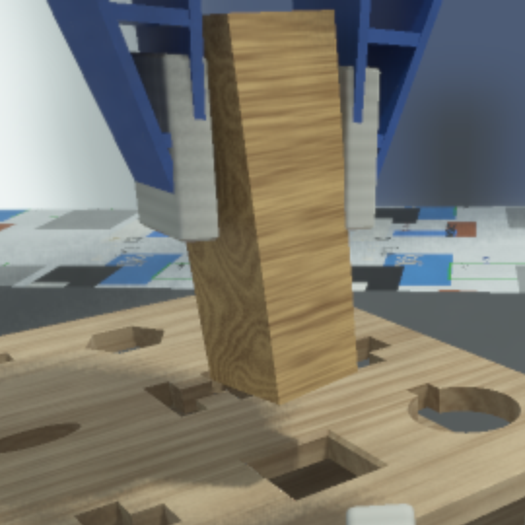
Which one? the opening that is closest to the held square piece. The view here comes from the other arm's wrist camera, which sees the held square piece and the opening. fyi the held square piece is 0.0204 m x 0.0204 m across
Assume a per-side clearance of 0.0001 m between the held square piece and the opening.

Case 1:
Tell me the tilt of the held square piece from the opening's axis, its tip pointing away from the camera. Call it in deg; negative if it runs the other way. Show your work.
If it were straight, the held square piece would be seen about 69° from end-on
It's seen about 69° from end-on
Its top leans 69 - 69 = 0°
Answer: 0
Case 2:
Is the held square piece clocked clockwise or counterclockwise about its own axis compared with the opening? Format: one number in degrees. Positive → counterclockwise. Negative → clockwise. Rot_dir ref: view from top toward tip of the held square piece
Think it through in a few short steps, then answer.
Across its tip, its midline runs from (243, 391) to (321, 360)
Matched to the opening, that would run from (238, 389) to (327, 362)
So it's rolled about 10° counterclockwise
Answer: +10
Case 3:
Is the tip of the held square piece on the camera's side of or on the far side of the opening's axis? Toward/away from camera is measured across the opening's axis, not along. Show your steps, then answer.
Tip at (284, 375), opening at (313, 462)
Gap along the axis ≈ 17.5 mm
Pushed straight in, it lands at (293, 455)
Its miss has a component of 7.9 px away from the camera
Scale that way ≈ 2.18 px/mm
Offset = 7.9 / 2.18 = 3.6 mm
Answer: Far side
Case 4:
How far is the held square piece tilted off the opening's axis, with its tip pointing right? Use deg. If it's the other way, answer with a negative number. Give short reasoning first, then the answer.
Tip at (284, 375)
50 mm back along its center line: (246, 70)
If it were straight, that would be at (250, 70)
The difference has a component of 4.5 px left
At about 6.39 px/mm, that's 4.5 / 6.39 = 0.7 mm
Its top leans asin(0.7 / 50) = 1° that way, so its tip points right
Answer: +1
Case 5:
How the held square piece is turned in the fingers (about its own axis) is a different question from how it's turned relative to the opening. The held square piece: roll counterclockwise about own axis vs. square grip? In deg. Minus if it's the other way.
+10
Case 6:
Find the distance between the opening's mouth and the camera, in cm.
16.1 cm
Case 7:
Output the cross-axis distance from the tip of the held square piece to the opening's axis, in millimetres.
5.4
